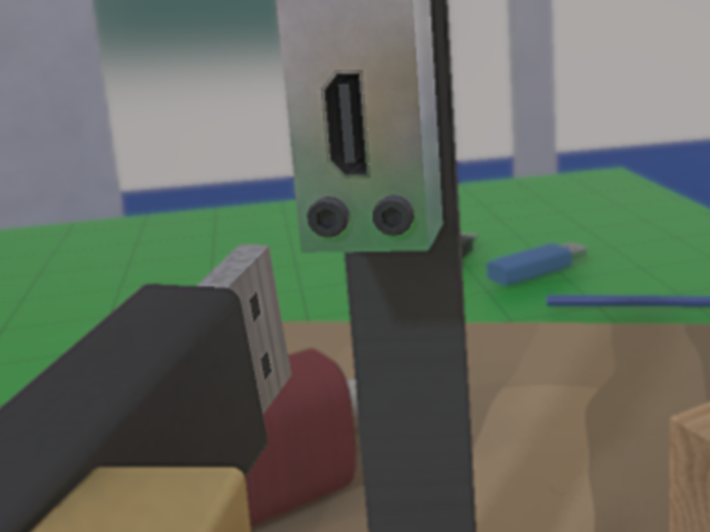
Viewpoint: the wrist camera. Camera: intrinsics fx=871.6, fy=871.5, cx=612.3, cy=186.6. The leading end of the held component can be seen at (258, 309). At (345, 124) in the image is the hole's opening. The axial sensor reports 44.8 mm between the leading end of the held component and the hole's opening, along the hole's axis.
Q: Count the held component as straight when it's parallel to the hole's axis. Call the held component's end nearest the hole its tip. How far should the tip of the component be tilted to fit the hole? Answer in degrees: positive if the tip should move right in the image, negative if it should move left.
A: -8°

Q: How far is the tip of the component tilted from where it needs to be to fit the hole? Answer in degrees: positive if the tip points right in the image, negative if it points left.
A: +8°

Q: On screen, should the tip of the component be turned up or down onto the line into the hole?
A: down

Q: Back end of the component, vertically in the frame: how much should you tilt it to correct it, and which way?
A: 10°, up

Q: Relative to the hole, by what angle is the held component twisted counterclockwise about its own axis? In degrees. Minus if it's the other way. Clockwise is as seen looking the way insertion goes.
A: -1

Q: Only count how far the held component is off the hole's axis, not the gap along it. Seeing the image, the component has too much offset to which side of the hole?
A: The right

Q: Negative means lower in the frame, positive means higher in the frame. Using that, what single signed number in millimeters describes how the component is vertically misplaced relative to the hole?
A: -10.2 mm

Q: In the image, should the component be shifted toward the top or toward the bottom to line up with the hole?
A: Toward the top
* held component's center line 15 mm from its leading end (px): (169, 411)
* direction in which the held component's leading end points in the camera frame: [0.09, -0.40, 0.91]
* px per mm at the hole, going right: 7.2
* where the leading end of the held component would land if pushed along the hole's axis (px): (367, 195)
